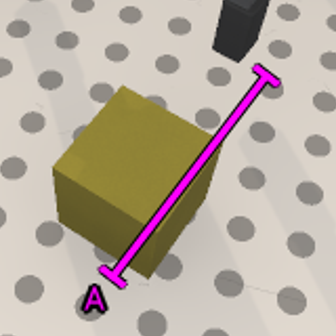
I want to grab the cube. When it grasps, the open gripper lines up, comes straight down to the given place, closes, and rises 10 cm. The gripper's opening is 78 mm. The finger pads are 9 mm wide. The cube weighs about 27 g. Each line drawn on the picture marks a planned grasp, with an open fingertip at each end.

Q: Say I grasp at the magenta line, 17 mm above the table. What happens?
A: It's held firmly, and lifts cleanly.
